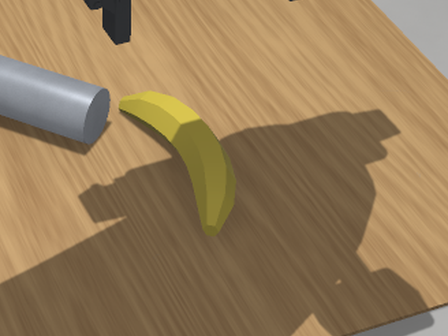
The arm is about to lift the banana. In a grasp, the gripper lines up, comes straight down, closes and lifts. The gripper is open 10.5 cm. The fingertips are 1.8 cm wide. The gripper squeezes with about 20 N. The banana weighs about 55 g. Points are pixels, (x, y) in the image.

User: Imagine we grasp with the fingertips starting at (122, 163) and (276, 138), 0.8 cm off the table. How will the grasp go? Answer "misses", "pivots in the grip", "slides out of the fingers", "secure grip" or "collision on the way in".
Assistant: secure grip
